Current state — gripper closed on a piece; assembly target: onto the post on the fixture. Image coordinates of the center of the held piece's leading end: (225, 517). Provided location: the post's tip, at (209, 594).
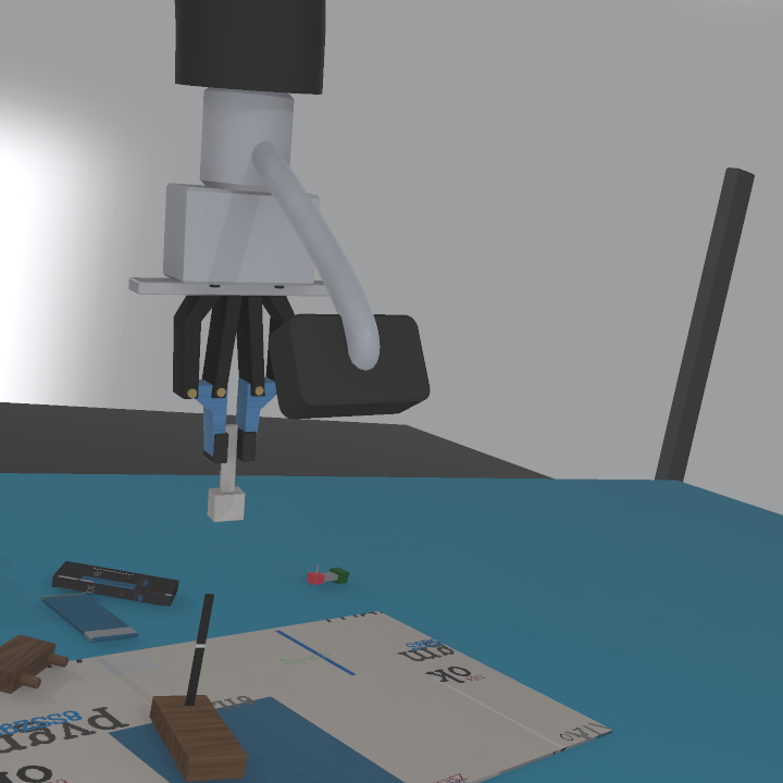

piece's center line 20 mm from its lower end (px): (227, 480)
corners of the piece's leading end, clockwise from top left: (206, 514), (236, 512), (244, 520), (213, 522)
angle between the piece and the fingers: 0 deg
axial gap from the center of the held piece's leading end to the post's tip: 42 mm
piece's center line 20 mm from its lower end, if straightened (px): (232, 480)
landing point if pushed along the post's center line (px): (211, 593)
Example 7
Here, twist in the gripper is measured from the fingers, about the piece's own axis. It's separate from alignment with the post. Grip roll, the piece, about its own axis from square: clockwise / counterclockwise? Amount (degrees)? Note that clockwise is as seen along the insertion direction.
4 deg clockwise
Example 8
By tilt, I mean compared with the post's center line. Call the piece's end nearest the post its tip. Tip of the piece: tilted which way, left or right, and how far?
7° to the right
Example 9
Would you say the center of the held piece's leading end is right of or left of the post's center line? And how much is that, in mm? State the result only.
1 mm right
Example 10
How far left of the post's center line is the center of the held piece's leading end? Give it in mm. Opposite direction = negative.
-1
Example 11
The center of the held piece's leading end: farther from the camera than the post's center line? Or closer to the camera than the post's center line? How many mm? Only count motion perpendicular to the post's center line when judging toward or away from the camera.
2 mm farther
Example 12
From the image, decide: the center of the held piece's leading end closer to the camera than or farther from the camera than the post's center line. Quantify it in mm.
2 mm farther
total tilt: 8 deg
